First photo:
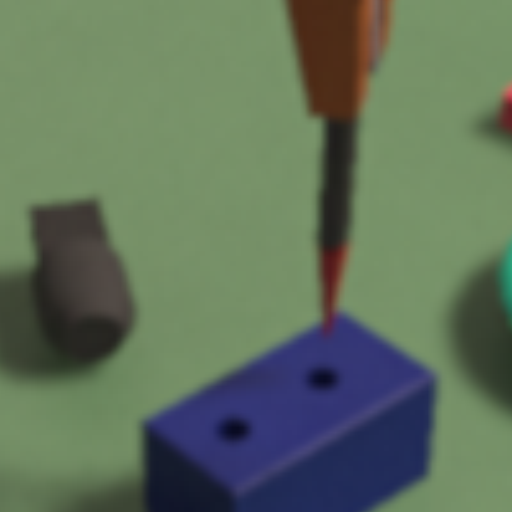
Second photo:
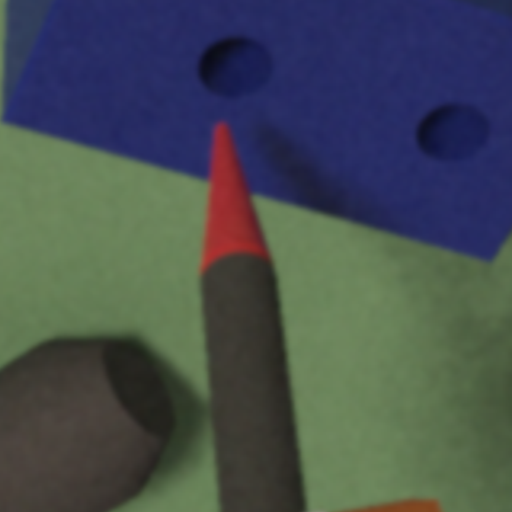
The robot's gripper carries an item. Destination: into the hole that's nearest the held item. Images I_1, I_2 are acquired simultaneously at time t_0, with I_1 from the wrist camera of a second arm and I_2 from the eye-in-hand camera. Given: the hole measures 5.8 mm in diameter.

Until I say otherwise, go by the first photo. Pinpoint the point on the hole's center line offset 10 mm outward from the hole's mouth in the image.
[323, 326]

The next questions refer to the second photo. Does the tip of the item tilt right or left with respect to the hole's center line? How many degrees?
1° left

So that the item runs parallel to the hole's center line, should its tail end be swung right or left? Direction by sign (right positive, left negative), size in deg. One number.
-1

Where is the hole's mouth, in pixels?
[235, 67]

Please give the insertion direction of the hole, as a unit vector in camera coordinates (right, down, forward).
[-0.01, -0.62, 0.78]

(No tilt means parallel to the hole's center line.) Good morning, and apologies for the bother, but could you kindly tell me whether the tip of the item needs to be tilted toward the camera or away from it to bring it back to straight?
Toward

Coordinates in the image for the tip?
[222, 128]

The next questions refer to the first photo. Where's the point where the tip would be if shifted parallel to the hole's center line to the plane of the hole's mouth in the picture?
[325, 373]

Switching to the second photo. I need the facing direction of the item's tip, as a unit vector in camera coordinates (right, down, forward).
[-0.02, -0.59, 0.80]

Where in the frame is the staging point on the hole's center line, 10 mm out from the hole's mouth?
[243, 148]

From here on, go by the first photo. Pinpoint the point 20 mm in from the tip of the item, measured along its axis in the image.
[334, 225]

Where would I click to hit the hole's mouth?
[321, 378]

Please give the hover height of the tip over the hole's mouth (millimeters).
7.5

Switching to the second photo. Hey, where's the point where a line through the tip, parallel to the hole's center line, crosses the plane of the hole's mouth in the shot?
[216, 68]

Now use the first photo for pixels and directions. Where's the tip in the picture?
[326, 335]

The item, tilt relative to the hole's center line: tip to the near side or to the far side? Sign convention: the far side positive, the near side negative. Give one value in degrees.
1

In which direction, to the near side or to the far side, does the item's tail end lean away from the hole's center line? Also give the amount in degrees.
1° to the near side
